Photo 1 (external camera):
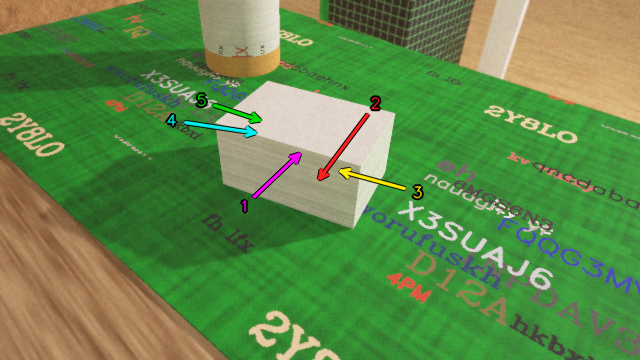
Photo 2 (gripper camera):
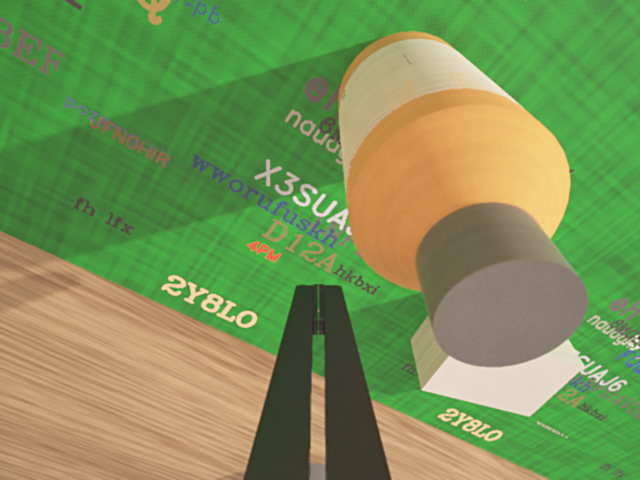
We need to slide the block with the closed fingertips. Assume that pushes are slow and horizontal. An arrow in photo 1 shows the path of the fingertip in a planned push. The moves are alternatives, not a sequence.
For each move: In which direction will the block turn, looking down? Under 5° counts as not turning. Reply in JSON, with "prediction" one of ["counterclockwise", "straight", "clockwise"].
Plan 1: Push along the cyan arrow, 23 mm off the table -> {"prediction": "straight"}
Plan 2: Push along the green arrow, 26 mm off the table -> {"prediction": "straight"}
